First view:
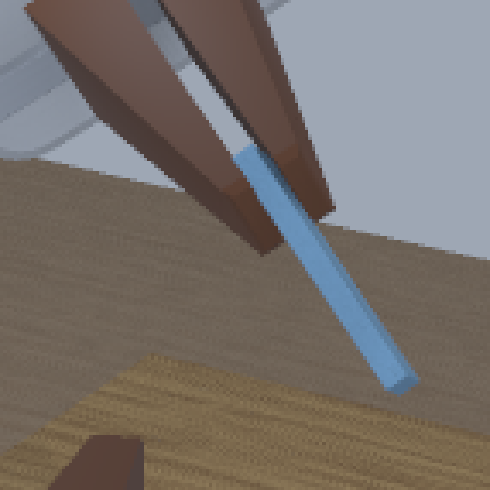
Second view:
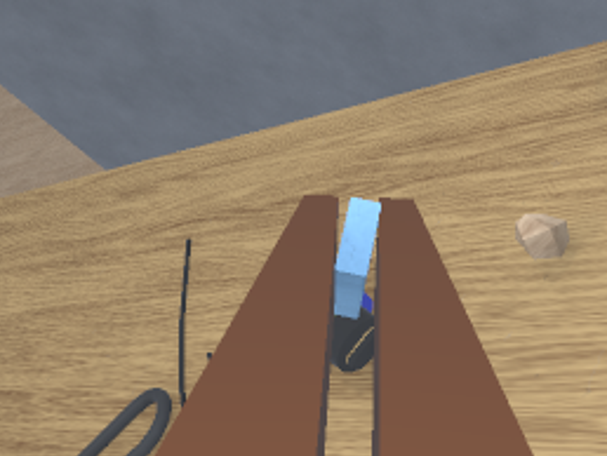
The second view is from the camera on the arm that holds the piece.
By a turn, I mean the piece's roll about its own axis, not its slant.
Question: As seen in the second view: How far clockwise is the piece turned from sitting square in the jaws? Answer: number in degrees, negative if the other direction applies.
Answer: 10
